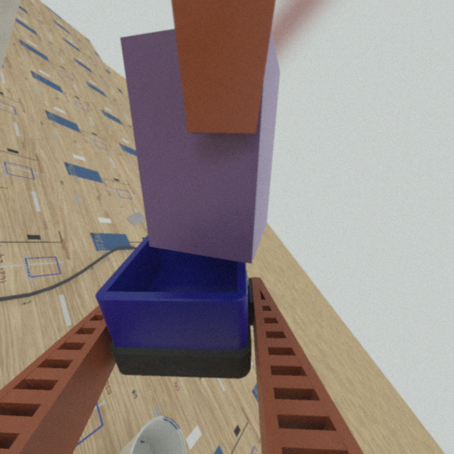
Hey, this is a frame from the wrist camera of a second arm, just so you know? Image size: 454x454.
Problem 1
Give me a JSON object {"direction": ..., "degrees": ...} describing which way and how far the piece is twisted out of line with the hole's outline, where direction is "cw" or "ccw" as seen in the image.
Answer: {"direction": "cw", "degrees": 14}
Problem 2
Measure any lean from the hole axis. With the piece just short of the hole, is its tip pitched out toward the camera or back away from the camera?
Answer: Out toward the camera
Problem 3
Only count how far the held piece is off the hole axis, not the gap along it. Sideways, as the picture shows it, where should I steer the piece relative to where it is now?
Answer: Further left
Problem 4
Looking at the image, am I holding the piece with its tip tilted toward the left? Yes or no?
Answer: Yes
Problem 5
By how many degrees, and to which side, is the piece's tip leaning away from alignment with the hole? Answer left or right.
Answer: 3 degrees, left
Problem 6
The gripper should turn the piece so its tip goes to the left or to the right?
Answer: So the tip goes to the right.
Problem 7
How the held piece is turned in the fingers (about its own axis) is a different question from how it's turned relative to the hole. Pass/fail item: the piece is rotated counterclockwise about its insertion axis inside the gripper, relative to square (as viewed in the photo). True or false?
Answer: False
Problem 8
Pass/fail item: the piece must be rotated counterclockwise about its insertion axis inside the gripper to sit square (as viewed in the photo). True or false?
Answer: True
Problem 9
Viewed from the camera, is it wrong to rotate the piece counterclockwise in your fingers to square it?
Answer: No
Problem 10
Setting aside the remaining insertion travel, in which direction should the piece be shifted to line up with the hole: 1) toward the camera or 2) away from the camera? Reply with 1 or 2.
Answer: 1
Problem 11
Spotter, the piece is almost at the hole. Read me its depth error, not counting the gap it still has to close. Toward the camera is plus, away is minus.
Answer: -2.6 mm
